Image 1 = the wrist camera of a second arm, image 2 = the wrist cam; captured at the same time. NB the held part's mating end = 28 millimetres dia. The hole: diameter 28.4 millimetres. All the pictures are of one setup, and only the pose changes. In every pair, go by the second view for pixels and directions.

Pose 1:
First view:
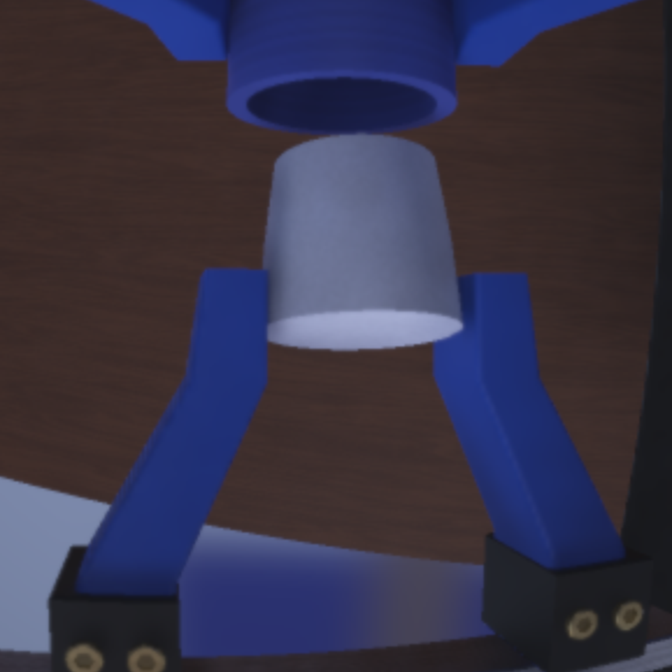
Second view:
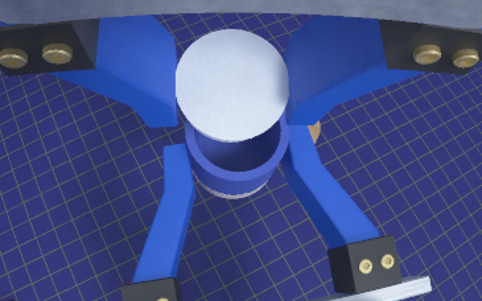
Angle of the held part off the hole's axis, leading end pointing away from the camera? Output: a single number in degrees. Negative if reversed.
+10.4

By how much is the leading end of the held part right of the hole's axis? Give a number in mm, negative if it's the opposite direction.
-4.6

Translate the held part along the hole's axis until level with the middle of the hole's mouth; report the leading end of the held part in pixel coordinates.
(226, 110)

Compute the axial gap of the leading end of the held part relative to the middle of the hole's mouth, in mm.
7.7

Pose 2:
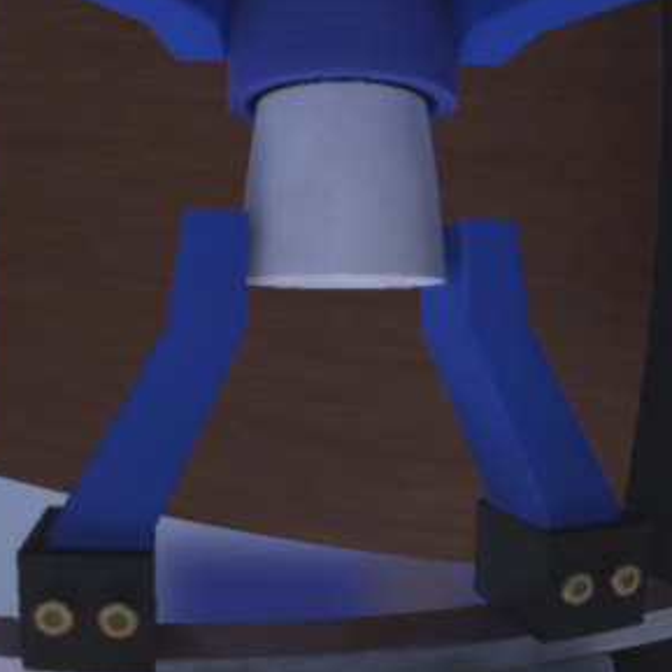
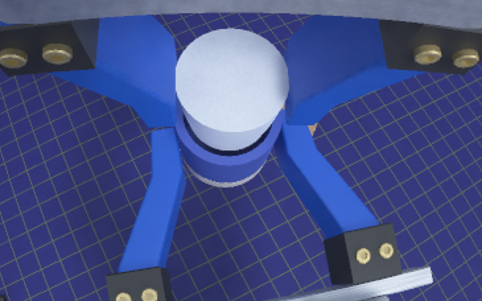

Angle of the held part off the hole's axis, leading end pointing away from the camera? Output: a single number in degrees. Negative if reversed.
0.0

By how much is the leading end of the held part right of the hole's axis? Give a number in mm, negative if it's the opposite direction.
0.0

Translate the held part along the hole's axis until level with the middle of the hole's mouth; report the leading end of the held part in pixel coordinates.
(228, 112)

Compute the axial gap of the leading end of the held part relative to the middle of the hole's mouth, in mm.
0.2

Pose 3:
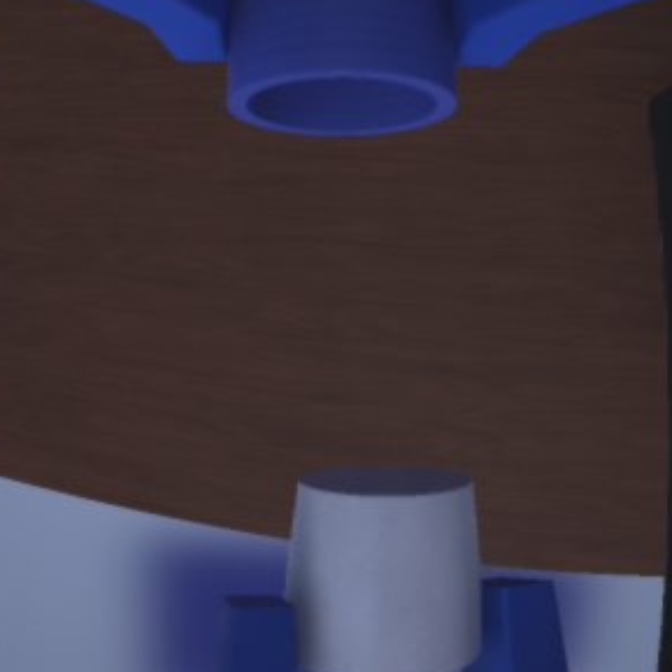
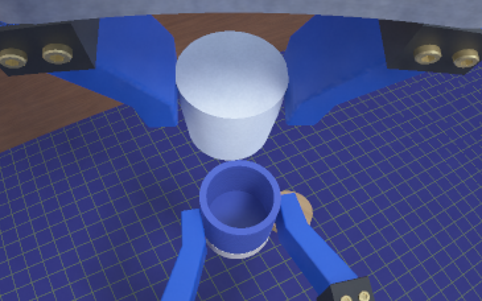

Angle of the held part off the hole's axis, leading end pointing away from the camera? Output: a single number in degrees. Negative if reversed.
0.0

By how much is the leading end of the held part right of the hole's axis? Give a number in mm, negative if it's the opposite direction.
-6.7

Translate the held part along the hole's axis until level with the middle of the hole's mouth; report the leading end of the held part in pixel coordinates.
(224, 196)

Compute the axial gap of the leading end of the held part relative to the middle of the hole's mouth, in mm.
54.5

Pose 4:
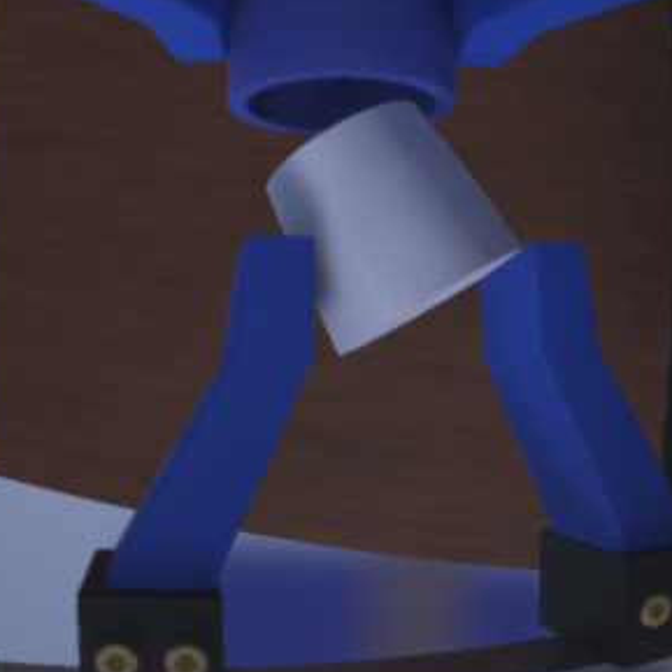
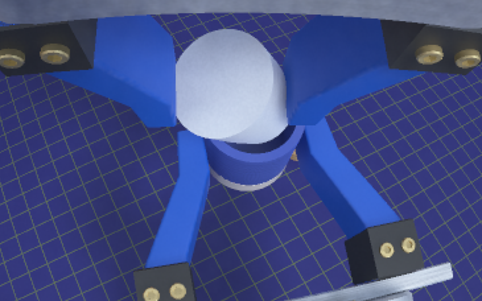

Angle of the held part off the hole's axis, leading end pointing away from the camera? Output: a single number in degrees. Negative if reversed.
+17.8

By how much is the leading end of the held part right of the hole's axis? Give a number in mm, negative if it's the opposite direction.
0.0

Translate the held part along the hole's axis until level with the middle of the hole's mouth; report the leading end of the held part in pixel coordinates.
(253, 112)

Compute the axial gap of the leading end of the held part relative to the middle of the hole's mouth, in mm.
6.6

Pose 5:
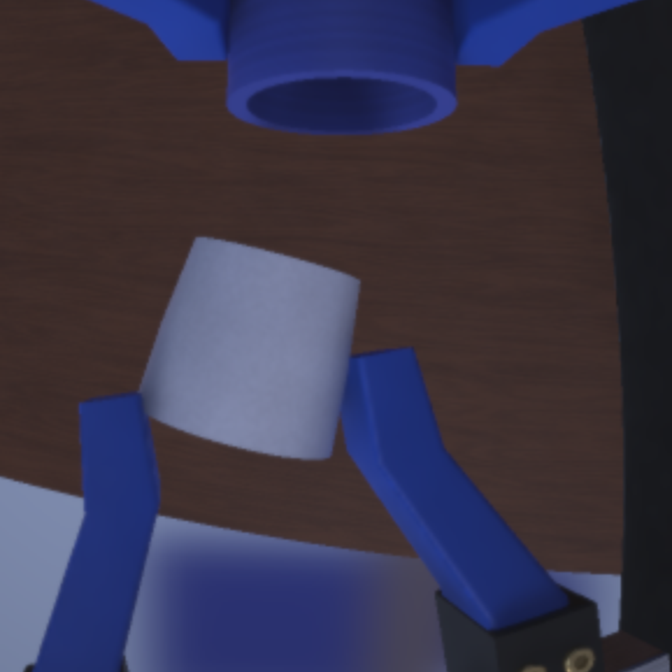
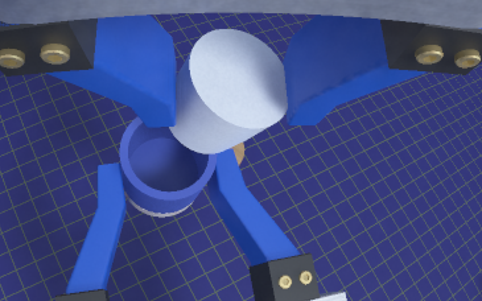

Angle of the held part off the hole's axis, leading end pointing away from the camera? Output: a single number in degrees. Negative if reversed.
-7.7

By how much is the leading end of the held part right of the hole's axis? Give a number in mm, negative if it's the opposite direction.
+6.4

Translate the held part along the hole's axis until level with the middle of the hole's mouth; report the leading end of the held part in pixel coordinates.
(193, 139)

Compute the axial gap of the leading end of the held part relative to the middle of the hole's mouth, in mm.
22.5

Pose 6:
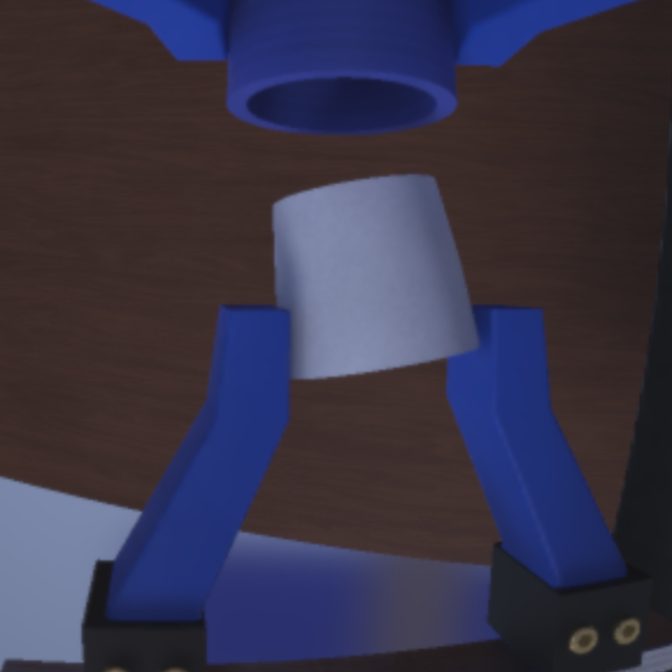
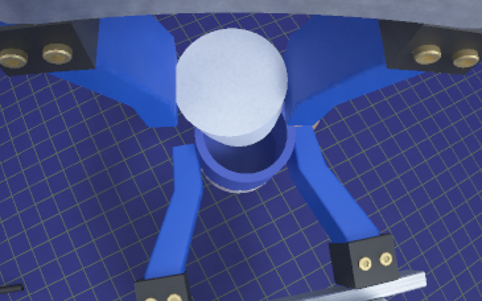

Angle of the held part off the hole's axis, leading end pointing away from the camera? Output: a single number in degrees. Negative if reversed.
+3.7

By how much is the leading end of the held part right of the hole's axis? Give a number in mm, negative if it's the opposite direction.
-4.5

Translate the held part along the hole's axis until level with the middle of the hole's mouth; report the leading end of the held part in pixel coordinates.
(236, 117)

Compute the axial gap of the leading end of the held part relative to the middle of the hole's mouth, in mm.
12.1
